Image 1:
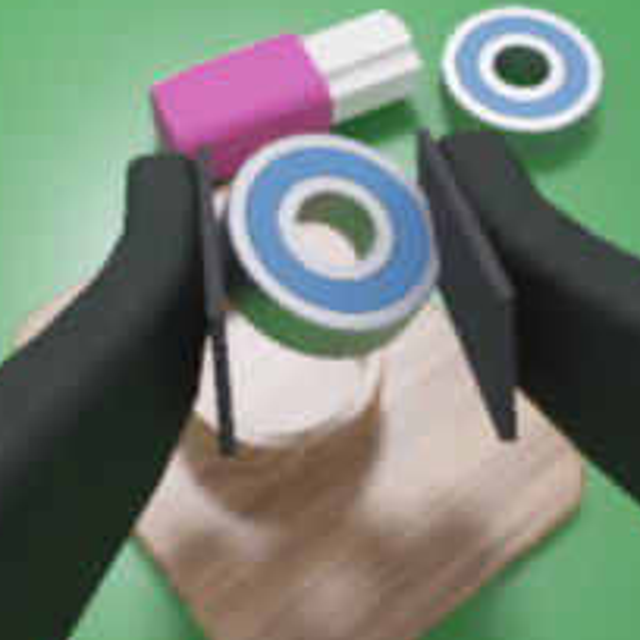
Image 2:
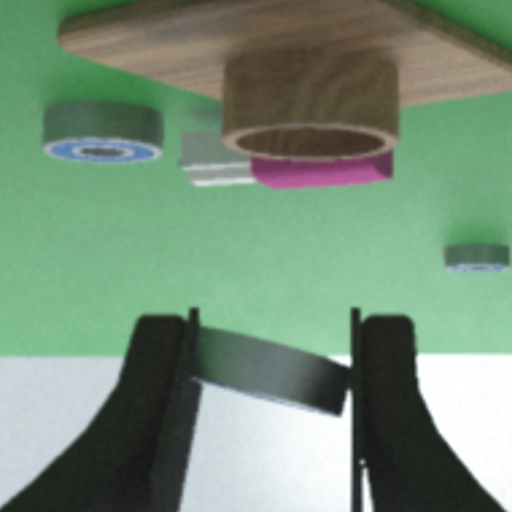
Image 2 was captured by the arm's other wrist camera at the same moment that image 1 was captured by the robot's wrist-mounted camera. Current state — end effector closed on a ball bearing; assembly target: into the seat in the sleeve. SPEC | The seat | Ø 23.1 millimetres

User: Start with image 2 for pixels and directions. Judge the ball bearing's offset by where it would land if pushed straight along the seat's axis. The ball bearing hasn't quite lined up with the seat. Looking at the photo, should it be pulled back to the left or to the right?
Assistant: It should be pulled back to the right.
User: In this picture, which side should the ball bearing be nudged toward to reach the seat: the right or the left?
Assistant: It should be nudged toward the right.
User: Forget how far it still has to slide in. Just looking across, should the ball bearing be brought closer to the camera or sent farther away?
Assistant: farther away
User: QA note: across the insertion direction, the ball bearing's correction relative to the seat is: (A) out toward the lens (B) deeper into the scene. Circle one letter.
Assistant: B
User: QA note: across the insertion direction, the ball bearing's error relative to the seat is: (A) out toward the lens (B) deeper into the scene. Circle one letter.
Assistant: A
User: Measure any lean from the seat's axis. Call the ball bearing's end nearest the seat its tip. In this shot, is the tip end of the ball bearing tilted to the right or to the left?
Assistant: It's tilted to the right.
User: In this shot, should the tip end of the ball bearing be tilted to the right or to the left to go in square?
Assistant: It should be tilted to the left.
